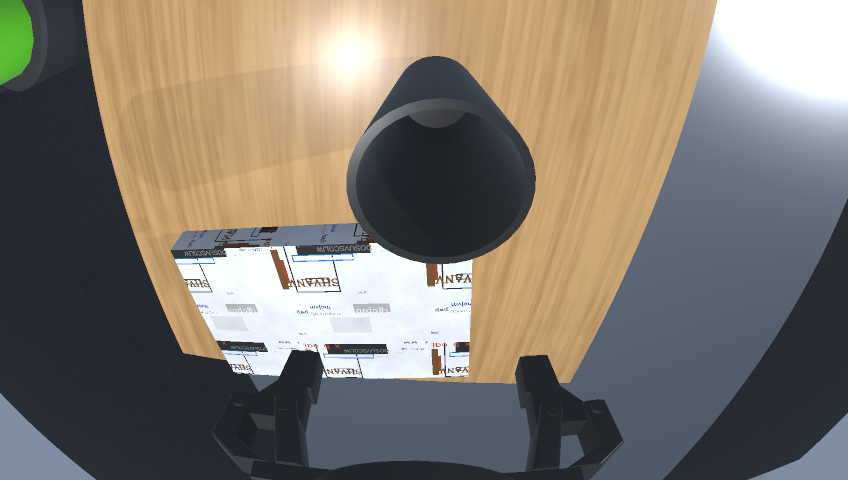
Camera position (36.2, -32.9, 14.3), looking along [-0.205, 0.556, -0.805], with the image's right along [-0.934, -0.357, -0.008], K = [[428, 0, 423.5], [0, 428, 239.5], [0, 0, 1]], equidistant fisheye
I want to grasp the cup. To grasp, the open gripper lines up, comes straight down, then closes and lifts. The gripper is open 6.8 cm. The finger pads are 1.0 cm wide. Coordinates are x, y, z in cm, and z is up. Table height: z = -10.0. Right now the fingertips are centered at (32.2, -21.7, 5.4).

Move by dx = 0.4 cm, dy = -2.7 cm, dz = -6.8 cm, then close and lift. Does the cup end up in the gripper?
Yes

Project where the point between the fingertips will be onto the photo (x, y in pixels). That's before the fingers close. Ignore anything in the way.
(435, 193)

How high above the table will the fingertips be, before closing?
8.5 cm

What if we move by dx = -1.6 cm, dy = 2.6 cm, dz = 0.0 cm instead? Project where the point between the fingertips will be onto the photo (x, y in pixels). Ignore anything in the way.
(433, 408)

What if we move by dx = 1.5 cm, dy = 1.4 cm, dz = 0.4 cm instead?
(364, 383)

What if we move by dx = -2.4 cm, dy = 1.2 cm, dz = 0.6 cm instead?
(468, 407)

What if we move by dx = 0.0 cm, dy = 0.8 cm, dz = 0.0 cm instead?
(411, 377)
